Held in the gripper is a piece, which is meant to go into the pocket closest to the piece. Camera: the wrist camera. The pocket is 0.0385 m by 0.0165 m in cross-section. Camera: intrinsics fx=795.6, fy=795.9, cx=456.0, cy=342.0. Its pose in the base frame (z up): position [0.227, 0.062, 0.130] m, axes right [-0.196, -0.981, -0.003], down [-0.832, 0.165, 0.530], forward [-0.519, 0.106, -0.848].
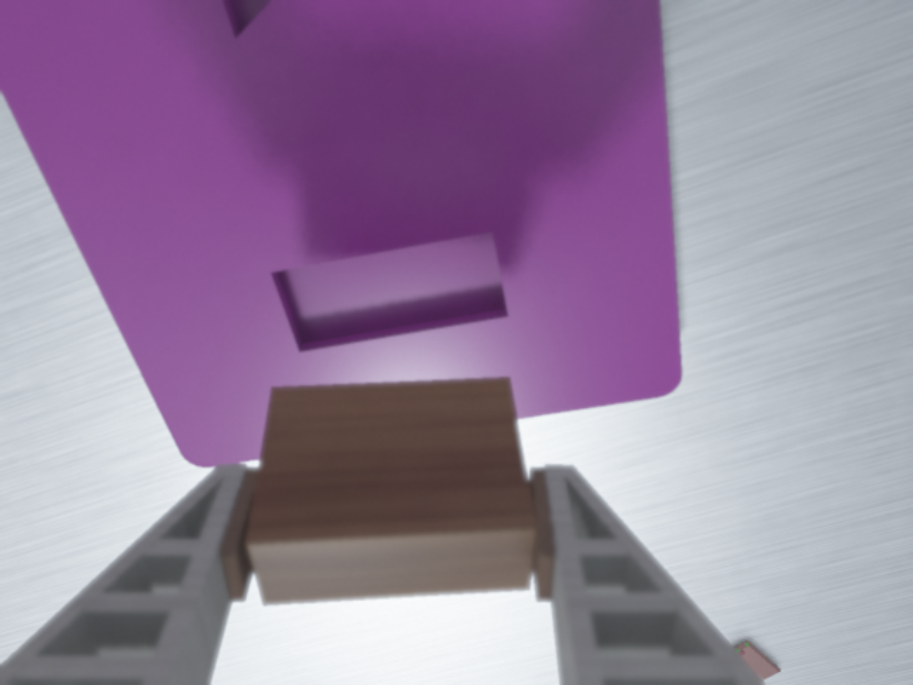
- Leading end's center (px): (393, 412)
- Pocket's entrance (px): (391, 295)
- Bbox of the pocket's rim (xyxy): [270, 232, 508, 352]
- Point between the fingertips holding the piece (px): (397, 489)
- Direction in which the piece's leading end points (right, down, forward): [-0.07, -0.63, 0.77]
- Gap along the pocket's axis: 23 mm
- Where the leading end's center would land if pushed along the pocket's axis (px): (402, 334)
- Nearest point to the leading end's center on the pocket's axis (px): (380, 369)

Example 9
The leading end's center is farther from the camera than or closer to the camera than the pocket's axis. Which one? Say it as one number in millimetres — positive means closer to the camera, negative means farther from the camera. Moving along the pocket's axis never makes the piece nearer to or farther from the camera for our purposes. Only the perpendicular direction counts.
-8

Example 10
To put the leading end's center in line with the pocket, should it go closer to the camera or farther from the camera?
Closer

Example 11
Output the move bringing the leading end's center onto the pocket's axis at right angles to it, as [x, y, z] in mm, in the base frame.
[8.3, 0.1, 0.0]

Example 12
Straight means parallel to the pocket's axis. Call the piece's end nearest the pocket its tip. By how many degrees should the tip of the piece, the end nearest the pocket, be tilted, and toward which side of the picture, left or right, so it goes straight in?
5° to the right

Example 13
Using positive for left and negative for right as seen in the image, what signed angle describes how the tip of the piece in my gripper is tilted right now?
5°

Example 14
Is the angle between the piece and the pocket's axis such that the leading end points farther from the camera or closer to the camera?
Closer

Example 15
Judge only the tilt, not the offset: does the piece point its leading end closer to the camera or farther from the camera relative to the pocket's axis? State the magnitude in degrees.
Closer, 6 degrees

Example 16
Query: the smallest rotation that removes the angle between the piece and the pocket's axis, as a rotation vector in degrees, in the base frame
[-3, 8, 0]

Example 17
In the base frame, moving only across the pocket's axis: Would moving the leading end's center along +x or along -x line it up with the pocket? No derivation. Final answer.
+x

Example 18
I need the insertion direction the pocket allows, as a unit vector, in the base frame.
[0.00, 0.00, -1.00]

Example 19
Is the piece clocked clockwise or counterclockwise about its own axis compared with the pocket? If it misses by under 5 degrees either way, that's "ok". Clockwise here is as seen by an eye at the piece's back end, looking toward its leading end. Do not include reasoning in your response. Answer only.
Clockwise

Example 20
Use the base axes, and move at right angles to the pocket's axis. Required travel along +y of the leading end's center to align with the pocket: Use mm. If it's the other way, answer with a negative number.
0
